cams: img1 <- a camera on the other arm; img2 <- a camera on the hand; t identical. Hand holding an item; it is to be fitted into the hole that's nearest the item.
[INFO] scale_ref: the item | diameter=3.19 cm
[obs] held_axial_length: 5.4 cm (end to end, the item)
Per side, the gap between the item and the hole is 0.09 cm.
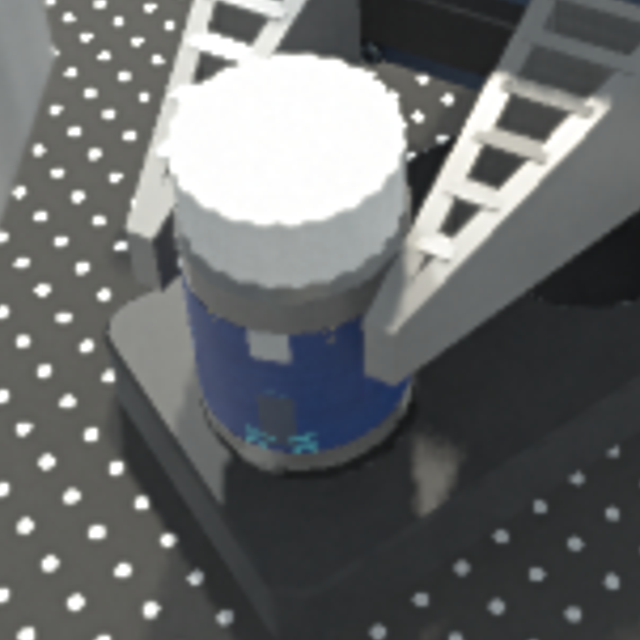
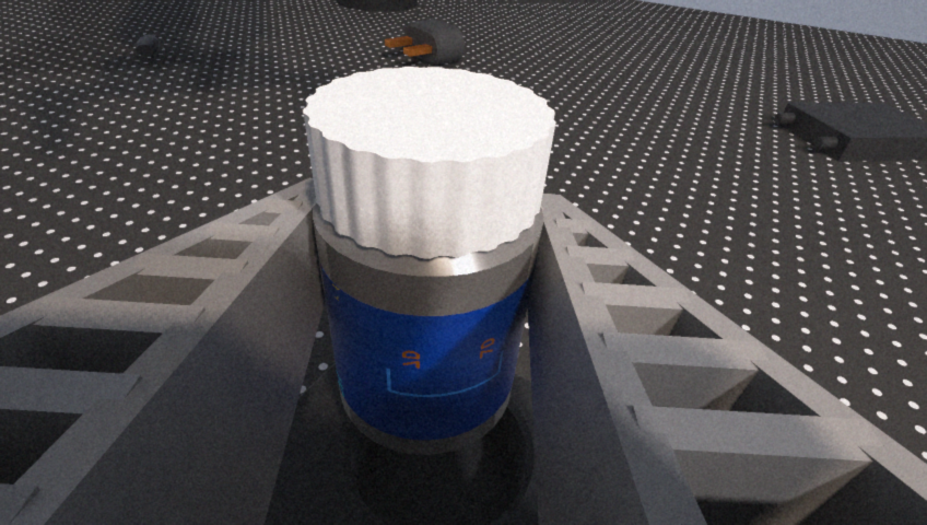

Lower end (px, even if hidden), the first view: [308, 384]
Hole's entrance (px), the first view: [313, 379]
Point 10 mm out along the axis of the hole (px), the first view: [310, 341]
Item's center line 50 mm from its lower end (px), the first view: [288, 155]
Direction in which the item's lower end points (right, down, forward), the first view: [0.00, 0.76, 0.66]
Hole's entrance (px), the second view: [440, 443]
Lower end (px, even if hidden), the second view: [426, 382]
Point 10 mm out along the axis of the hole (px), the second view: [441, 412]
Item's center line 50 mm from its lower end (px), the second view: [431, 134]
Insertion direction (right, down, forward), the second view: [-0.06, 0.78, 0.62]
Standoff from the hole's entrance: 9 mm
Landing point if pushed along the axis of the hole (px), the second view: [426, 412]
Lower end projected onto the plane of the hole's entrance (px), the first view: [311, 420]
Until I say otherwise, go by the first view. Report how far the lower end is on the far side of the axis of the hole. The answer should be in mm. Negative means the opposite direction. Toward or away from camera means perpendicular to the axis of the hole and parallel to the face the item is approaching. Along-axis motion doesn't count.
-7
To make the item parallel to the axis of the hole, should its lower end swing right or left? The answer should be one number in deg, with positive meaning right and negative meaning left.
0
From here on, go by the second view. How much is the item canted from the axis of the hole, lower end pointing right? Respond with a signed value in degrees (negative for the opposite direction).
0
